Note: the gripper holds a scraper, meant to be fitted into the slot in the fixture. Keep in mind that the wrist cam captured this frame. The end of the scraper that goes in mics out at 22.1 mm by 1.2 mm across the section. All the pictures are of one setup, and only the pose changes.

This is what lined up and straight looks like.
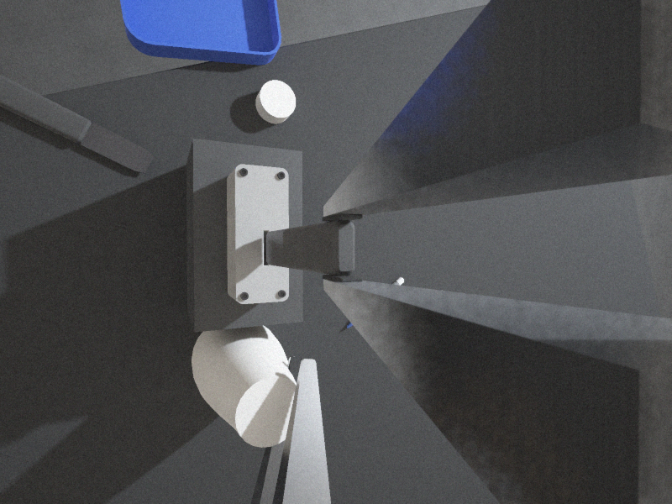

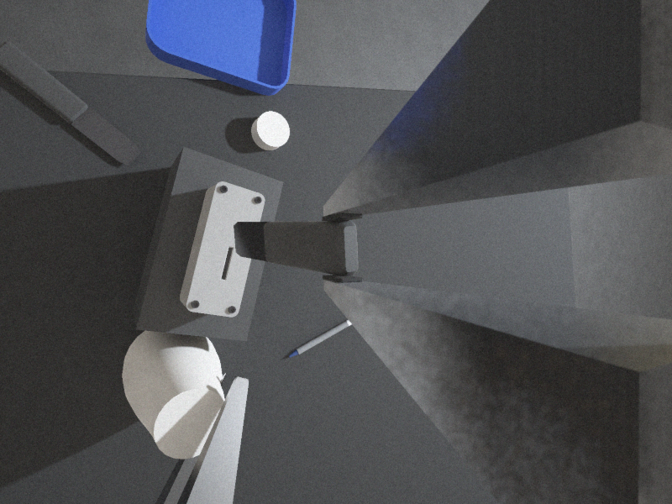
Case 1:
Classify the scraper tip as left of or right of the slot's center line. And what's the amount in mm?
1.2 mm left

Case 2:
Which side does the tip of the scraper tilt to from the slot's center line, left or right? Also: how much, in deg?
7° left

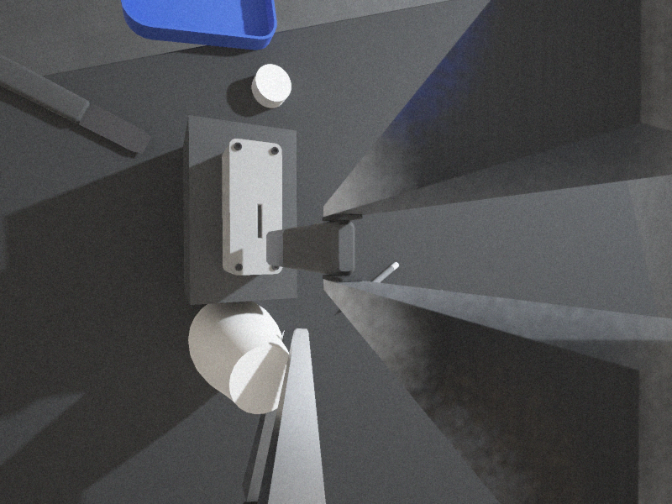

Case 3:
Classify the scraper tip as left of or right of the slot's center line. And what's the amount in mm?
2.4 mm right

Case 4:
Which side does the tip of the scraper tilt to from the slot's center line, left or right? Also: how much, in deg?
0°

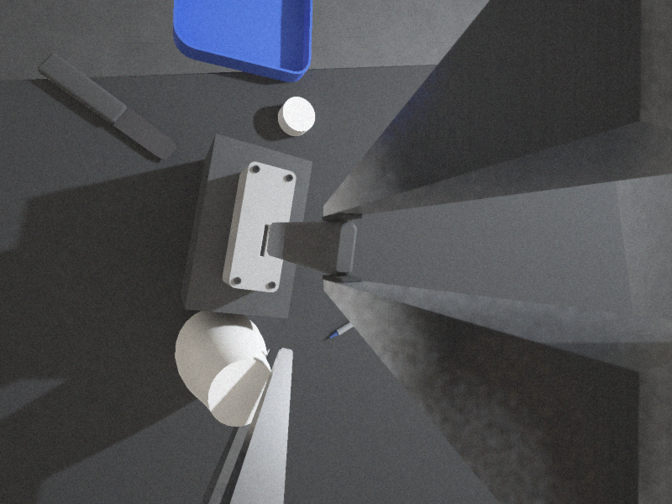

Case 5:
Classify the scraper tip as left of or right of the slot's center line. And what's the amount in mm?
2.8 mm left

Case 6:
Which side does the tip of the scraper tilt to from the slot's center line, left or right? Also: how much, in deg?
1° right

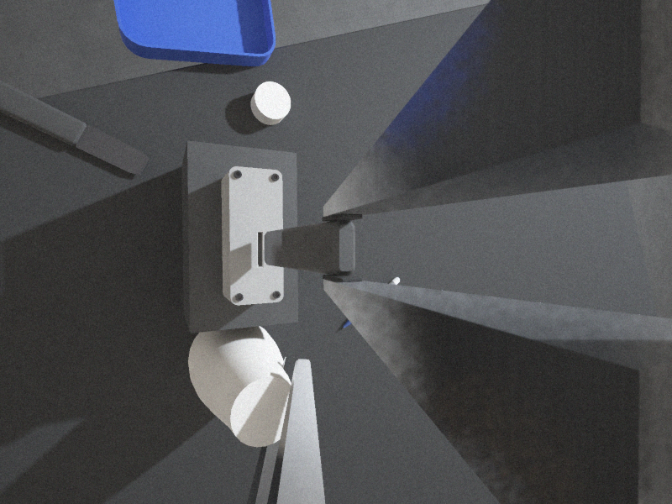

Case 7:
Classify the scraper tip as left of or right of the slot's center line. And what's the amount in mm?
1.8 mm right

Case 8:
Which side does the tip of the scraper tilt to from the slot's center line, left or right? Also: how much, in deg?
1° left

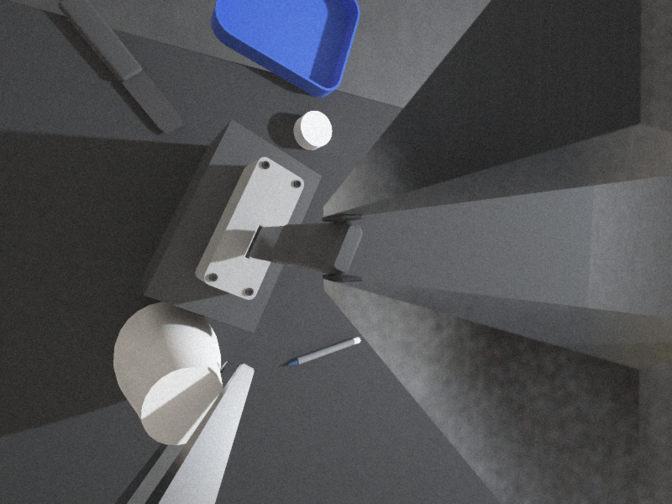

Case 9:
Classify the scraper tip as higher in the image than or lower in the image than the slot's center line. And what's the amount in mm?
0.1 mm lower

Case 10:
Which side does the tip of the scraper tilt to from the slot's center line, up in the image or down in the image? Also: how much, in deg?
0°

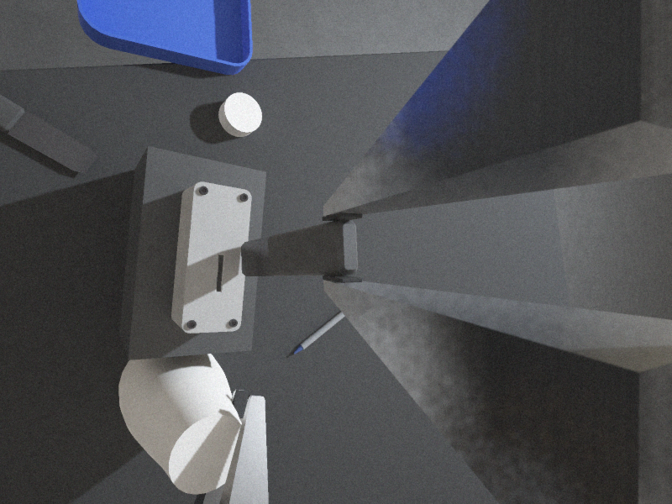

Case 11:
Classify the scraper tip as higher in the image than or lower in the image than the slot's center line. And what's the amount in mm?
11.2 mm higher

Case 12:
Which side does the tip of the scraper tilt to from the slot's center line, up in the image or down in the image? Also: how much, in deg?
5° down

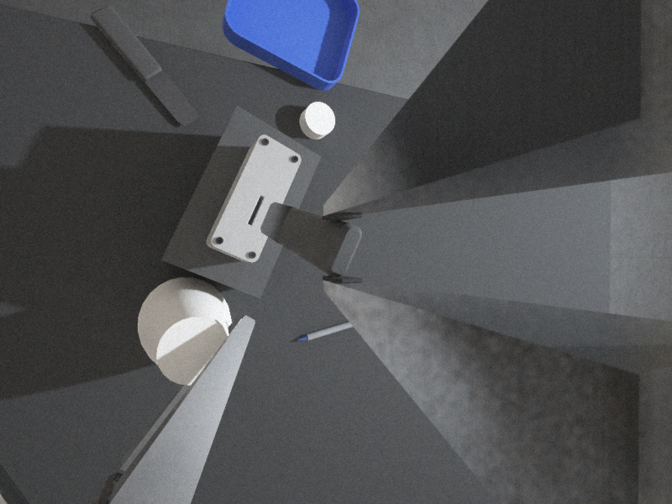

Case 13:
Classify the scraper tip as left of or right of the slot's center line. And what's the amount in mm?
0.6 mm left

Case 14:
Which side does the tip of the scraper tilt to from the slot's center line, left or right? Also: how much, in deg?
1° left
